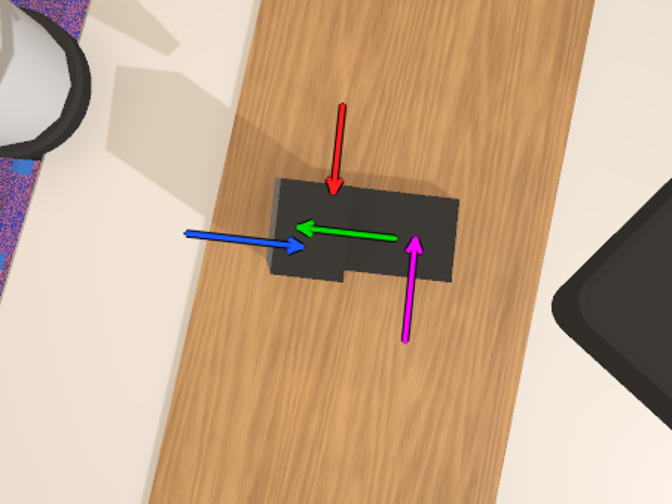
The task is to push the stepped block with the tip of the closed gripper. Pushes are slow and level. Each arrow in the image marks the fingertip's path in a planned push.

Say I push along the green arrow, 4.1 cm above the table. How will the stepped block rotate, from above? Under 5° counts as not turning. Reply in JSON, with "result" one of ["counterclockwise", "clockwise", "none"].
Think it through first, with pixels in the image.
The push goes from (395, 238) to (299, 227).
In the image, it goes mostly left.
The center of mass is at (328, 227). Projected to the push's height, it's at (333, 230).
The push's line passes through the center of mass.
Pushing left, through the center of mass, slides it with almost no turn.
Answer: {"result": "none"}
